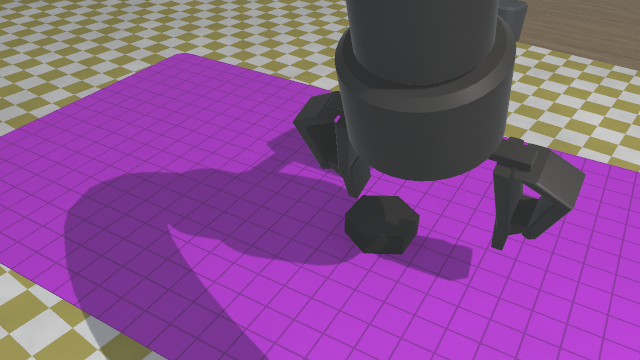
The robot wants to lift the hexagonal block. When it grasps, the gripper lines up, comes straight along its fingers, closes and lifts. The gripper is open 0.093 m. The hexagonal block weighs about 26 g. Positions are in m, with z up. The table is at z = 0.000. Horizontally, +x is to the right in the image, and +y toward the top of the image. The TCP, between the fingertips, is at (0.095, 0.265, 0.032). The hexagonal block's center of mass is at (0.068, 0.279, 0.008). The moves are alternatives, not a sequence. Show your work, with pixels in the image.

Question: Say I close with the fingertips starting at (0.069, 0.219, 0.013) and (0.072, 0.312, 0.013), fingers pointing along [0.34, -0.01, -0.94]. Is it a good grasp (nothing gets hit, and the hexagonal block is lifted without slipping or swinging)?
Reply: Open fingertips: (393, 279) and (384, 190)
Their height above the table: 0.013 m
Way in: clear.
The fingers overlap it by 0.007 m from their tips.
Width at the pads: 0.044 m
Once gripped, the pads press on it head-on.
Weight: about 26 g
Center of mass: (381, 223)
The pads can hold that.
Answer: Yes.

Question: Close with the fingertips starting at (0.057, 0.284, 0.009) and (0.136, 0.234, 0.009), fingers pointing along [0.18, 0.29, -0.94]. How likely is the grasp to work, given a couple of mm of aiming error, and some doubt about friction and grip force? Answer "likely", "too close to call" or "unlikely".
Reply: Open fingertips: (366, 217) and (494, 268)
Their height above the table: 0.009 m
Way in: a finger hits the hexagonal block at (349, 217).
Answer: unlikely

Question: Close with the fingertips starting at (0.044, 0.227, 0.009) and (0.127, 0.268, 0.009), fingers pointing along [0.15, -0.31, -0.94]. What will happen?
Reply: Open fingertips: (350, 275) and (468, 234)
Their height above the table: 0.009 m
Way in: clear.
The fingers overlap it by 0.012 m from their tips.
They meet a corner or a slope.
That's too steep for friction to hold.
Answer: It slips out as the fingers close.
